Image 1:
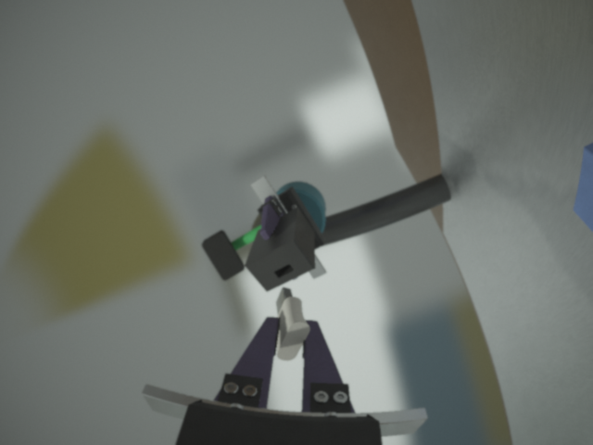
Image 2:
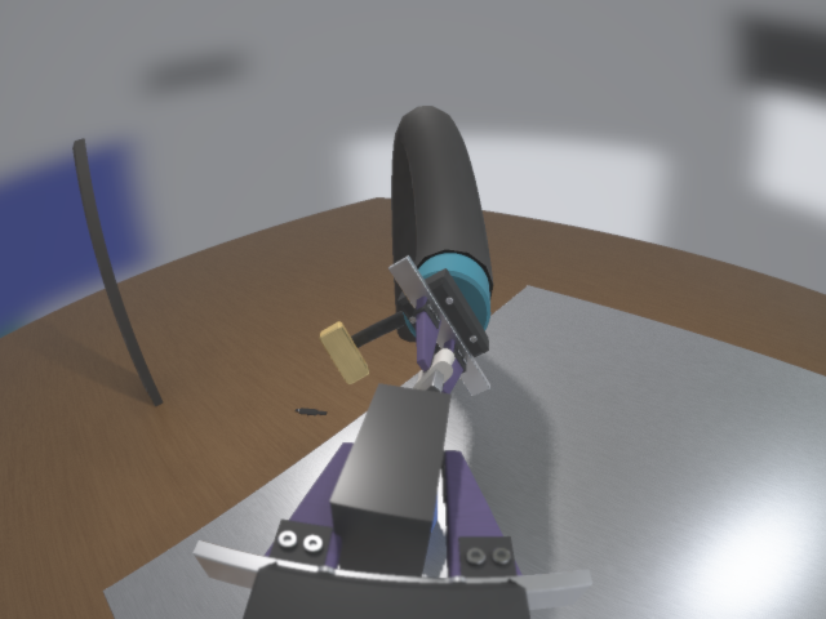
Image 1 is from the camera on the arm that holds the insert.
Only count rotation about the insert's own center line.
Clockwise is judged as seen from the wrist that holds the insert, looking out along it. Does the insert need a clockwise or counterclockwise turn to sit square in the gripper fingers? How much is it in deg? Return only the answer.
counterclockwise, 17°
